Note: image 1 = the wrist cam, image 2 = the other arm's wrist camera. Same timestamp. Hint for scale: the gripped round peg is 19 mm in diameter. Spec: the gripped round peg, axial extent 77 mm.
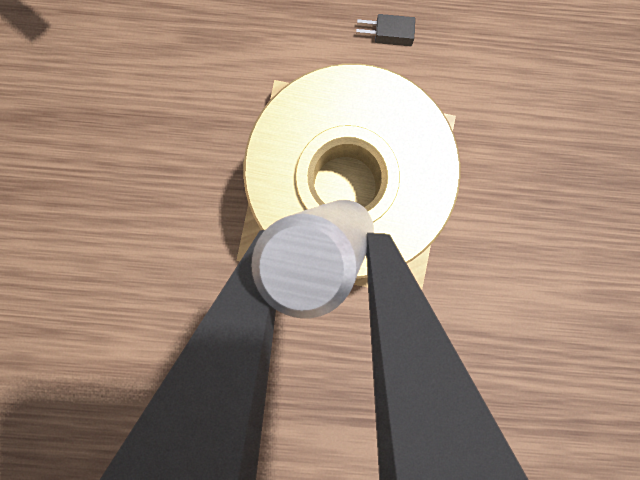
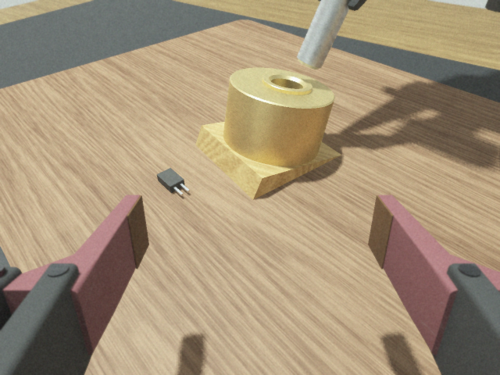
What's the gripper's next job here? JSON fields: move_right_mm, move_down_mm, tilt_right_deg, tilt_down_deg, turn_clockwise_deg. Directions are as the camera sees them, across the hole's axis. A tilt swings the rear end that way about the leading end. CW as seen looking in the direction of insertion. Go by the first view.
{"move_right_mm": 1.7, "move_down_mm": -18.4, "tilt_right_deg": 8, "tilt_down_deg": -9, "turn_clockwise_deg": 0}
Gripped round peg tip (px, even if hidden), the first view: [343, 229]
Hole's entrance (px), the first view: [347, 176]
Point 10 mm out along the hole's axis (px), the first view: [349, 171]
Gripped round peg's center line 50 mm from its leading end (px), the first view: [322, 249]
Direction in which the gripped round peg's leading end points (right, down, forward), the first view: [0.14, -0.11, 0.98]
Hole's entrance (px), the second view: [287, 81]
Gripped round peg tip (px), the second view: [307, 64]
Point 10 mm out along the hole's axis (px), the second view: [290, 67]
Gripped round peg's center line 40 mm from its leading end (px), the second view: [335, 5]
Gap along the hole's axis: 9.9 mm
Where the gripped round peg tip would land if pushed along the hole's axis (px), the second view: [304, 78]
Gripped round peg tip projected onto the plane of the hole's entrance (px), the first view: [342, 231]
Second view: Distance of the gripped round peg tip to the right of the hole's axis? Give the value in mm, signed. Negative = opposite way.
11.2
